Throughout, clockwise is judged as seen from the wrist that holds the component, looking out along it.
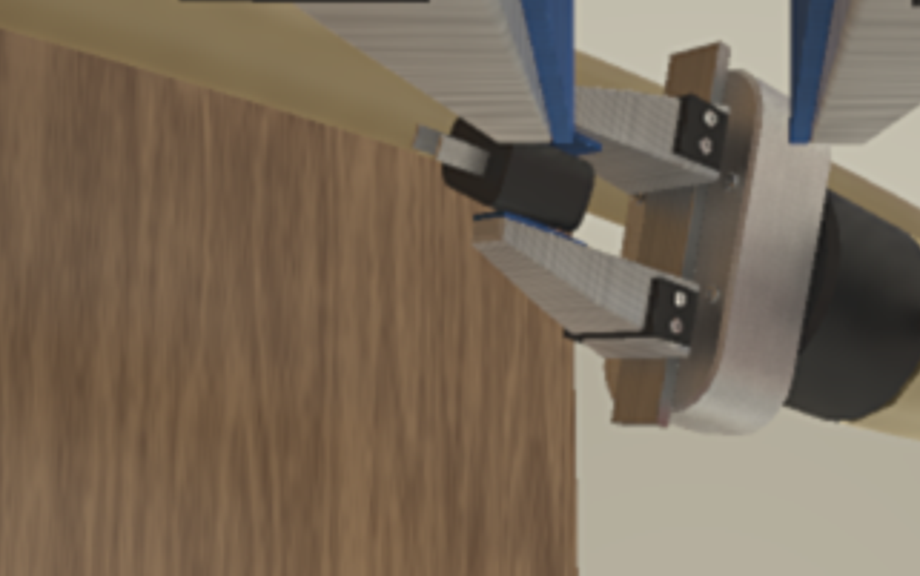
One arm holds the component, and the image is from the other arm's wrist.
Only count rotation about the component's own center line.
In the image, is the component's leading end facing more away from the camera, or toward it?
toward

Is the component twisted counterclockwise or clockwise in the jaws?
counterclockwise

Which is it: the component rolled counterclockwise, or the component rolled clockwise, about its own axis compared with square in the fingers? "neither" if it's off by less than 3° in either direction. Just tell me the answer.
counterclockwise
